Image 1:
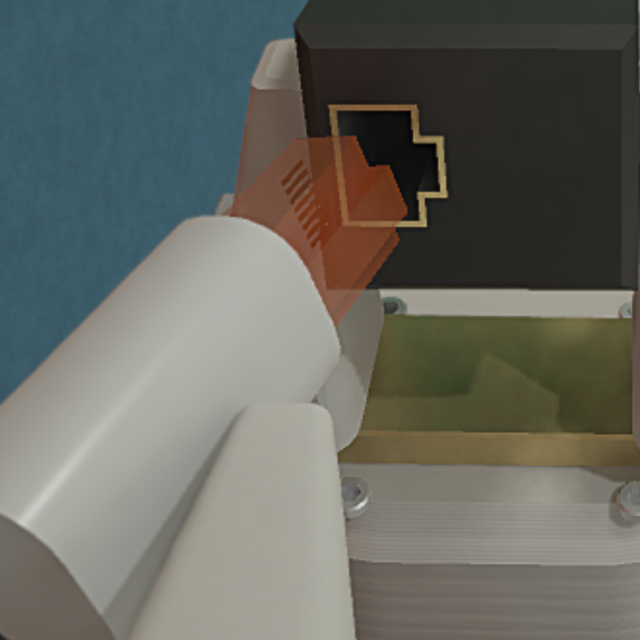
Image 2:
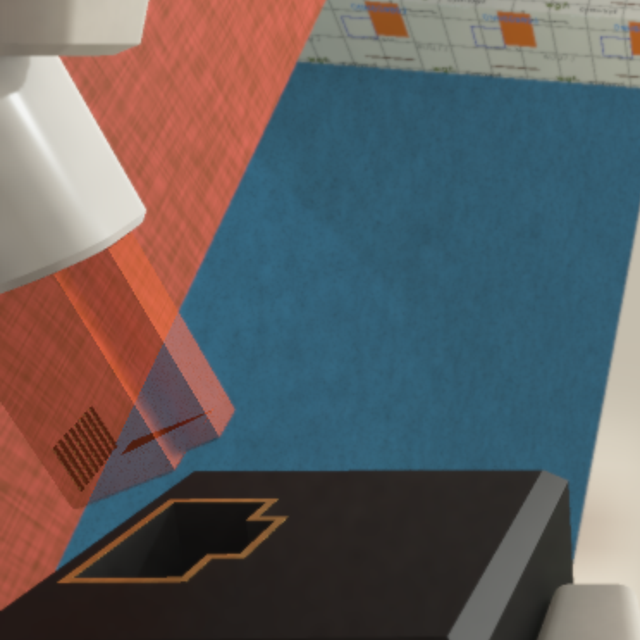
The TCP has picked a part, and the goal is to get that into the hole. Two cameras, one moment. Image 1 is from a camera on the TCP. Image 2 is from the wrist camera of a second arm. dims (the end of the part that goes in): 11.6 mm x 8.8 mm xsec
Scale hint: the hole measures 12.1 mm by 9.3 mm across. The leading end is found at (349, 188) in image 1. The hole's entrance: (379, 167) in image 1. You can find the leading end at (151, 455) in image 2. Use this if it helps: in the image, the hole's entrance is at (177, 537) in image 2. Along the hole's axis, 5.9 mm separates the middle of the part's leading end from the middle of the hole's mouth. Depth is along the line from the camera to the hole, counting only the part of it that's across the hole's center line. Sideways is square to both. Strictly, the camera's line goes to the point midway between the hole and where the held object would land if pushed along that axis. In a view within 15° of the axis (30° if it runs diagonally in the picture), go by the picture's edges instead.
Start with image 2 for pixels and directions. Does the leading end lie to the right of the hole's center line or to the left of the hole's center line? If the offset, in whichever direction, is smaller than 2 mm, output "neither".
neither

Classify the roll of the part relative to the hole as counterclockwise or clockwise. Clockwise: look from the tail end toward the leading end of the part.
Counterclockwise

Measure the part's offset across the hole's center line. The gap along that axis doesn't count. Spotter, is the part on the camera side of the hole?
No

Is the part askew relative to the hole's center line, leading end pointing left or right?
Right
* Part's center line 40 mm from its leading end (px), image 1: (51, 546)
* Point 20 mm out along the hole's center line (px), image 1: (333, 284)
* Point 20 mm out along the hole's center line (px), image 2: (138, 264)
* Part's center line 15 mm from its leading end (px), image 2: (33, 266)
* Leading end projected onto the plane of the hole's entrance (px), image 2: (162, 531)
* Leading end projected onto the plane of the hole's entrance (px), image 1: (362, 158)

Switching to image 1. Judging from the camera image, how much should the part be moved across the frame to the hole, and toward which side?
1.8 mm toward the right

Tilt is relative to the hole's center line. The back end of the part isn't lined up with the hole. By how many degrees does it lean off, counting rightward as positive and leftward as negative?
-13°

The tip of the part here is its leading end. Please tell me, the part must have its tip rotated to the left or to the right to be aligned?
To the left.

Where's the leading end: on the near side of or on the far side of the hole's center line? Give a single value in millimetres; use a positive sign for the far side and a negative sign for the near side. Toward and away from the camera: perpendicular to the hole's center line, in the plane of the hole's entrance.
-0.2
